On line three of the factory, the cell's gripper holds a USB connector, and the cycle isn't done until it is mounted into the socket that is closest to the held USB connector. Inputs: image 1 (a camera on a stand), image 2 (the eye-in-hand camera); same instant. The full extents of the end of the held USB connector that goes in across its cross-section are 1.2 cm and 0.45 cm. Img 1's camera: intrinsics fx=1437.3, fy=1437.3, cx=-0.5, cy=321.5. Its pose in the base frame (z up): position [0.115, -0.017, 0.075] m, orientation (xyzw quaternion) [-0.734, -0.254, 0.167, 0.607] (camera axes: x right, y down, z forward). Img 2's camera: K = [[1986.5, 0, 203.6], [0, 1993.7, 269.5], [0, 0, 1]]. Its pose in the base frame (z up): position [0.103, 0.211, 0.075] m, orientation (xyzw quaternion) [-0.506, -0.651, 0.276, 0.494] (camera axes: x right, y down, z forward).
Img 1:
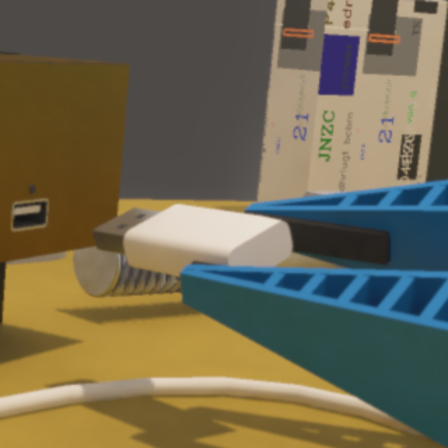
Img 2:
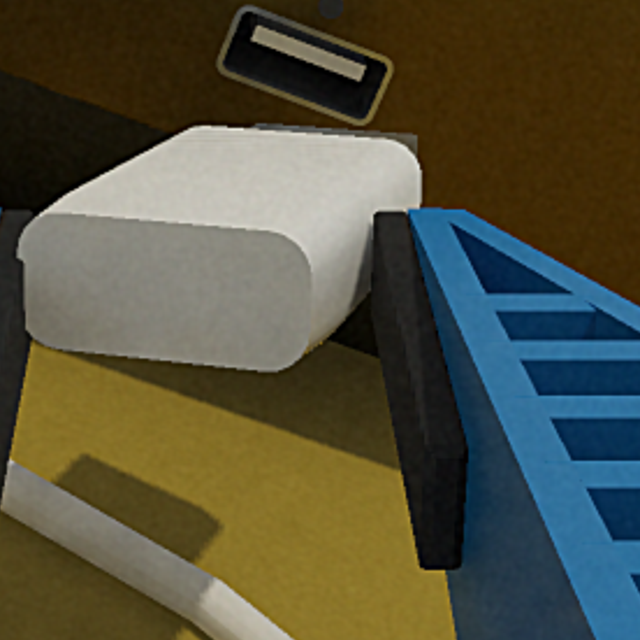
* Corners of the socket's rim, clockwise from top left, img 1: (13, 204), (47, 200), (45, 224), (12, 229)

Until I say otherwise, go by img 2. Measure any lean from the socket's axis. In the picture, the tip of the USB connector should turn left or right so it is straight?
left
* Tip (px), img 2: (335, 159)
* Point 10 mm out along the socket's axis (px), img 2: (311, 104)
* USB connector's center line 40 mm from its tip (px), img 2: (166, 287)
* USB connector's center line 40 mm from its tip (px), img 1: (257, 252)
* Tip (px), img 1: (115, 228)

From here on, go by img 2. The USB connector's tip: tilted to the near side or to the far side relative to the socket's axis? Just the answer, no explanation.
Far side

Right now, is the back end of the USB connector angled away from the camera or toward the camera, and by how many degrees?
Toward the camera, 12 degrees
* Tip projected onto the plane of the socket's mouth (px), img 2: (319, 75)
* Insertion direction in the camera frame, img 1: [-0.81, -0.17, 0.55]
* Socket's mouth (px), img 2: (305, 66)
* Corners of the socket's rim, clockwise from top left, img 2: (244, 8), (390, 64), (364, 122), (220, 67)
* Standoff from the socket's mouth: 20 mm
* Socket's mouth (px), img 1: (30, 214)
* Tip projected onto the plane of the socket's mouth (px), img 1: (33, 215)

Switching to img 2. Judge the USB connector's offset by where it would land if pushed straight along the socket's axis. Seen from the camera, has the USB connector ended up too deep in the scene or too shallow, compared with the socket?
Too deep
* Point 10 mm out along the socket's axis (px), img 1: (69, 220)

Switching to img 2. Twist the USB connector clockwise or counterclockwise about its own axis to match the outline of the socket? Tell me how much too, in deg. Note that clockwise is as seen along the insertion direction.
Clockwise, 21°

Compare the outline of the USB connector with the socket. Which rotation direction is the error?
Counterclockwise

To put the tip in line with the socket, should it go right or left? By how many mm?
Left, 1 mm

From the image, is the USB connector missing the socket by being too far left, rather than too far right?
No

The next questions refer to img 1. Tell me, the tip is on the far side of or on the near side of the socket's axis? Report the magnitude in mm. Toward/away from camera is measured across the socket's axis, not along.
Far side, 1 mm

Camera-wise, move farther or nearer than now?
Nearer
